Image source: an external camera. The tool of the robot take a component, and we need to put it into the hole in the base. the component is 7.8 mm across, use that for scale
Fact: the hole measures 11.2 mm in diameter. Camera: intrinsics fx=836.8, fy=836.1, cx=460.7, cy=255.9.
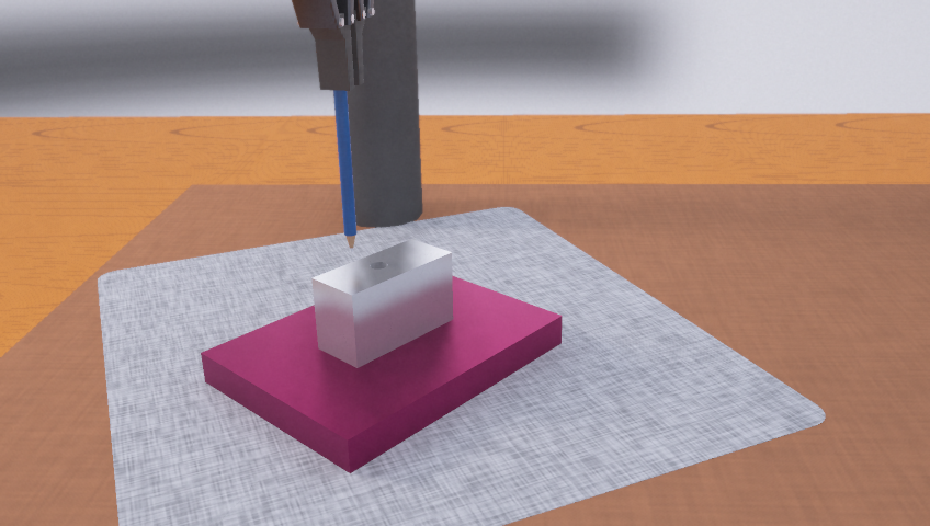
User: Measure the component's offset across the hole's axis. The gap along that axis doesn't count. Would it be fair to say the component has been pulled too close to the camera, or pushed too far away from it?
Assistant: pushed

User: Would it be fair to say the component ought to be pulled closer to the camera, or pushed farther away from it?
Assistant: pulled

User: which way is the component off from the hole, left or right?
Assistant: left
